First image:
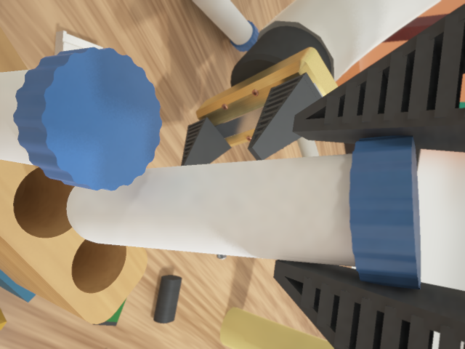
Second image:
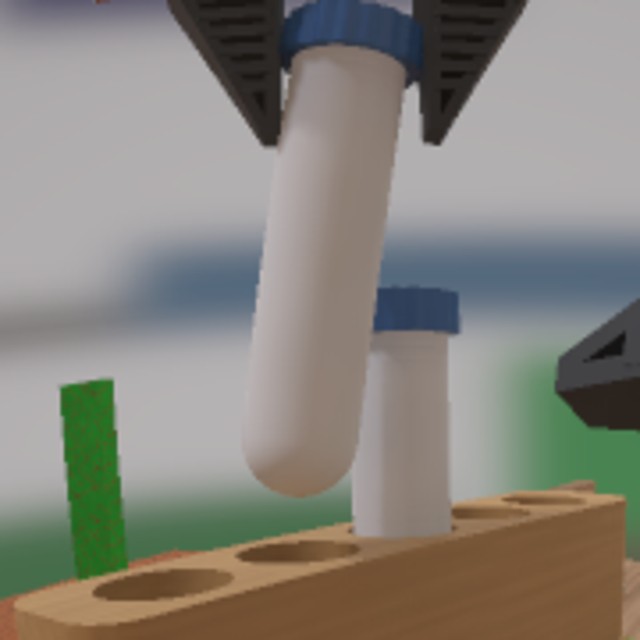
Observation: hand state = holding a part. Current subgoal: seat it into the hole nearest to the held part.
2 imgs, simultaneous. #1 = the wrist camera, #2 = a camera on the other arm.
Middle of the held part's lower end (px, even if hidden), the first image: [84, 206]
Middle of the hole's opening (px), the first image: [53, 200]
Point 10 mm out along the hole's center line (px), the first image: [69, 204]
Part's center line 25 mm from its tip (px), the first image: [131, 207]
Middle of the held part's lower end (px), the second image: [293, 495]
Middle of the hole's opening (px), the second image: [298, 551]
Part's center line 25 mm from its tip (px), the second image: [306, 382]
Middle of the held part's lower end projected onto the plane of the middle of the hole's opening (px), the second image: [297, 554]
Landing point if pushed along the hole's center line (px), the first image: [63, 201]

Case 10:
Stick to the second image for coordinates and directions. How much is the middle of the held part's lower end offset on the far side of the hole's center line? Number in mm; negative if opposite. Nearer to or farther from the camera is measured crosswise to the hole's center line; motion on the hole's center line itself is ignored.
-4.0

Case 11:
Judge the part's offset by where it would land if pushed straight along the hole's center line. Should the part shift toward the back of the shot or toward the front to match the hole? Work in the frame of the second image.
Toward the back

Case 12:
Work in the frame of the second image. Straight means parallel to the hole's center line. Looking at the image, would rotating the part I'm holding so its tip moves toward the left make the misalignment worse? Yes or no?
Yes

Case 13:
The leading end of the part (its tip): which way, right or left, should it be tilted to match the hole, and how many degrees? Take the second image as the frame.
Right, 9°

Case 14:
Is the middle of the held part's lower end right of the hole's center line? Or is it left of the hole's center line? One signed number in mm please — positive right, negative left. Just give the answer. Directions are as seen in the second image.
-0.3
